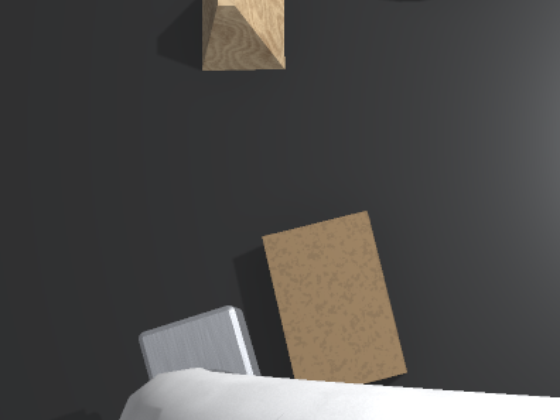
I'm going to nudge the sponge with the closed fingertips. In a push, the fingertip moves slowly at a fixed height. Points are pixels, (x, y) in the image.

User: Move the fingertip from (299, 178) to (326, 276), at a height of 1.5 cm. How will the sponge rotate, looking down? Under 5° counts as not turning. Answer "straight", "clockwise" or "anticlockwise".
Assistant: straight
